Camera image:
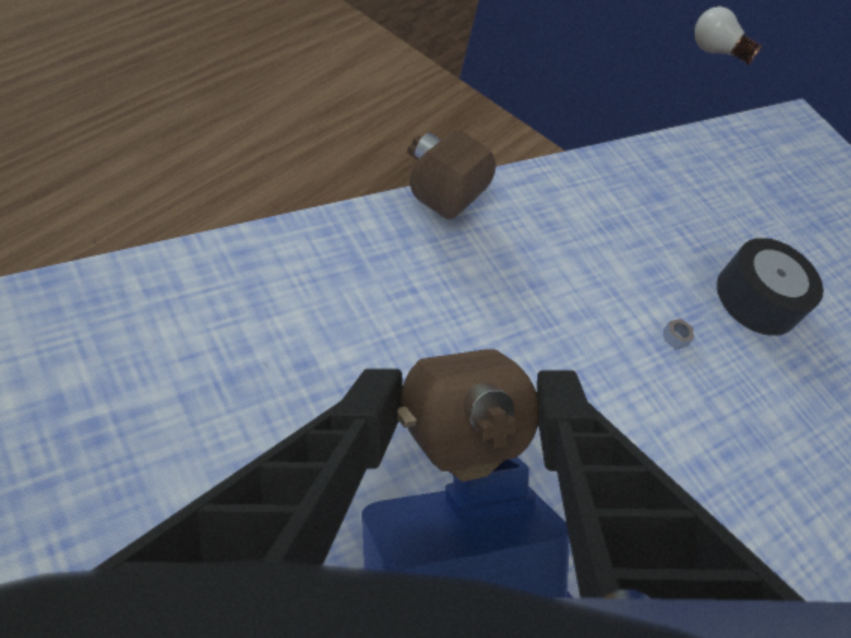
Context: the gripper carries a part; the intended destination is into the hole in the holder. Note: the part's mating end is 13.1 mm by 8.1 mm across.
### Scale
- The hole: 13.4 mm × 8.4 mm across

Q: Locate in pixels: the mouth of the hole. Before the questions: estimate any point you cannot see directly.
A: x=490, y=464
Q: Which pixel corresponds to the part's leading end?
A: x=471, y=475
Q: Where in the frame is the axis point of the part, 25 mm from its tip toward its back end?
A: x=467, y=374
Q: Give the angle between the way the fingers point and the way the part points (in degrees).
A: 87°
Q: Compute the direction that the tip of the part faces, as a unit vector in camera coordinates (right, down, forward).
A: [0.03, 0.95, 0.33]
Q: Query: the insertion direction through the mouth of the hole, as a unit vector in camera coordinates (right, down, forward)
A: [-0.01, 0.96, 0.27]
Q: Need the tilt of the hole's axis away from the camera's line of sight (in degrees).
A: 67°
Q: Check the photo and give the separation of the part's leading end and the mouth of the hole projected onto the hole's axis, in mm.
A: 2.3 mm
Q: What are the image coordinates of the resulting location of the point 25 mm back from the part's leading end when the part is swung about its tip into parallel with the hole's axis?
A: x=472, y=372
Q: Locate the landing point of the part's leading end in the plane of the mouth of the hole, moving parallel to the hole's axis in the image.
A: x=471, y=484
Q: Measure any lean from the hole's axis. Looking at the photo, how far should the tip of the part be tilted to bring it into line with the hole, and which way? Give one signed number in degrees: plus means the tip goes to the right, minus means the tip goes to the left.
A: -2°
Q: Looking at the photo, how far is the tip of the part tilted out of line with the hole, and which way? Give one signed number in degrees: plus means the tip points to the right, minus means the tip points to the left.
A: 2°
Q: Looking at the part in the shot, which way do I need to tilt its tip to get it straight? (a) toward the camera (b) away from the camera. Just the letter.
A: a
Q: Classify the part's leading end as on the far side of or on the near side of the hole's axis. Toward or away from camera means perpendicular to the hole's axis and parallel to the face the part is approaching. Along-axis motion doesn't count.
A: near side
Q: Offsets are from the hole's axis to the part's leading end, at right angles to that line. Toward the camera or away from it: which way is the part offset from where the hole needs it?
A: Toward
